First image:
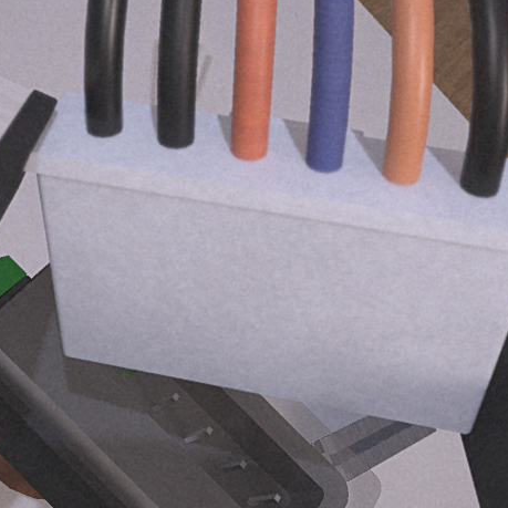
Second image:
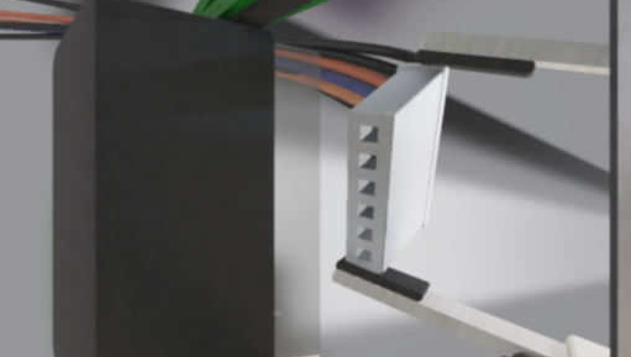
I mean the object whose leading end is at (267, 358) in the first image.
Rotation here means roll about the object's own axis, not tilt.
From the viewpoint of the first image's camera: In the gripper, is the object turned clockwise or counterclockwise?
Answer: Clockwise
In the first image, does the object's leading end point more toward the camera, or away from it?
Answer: Away
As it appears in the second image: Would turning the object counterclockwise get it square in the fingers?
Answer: No
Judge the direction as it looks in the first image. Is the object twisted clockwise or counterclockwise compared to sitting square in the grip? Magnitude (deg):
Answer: 8° clockwise
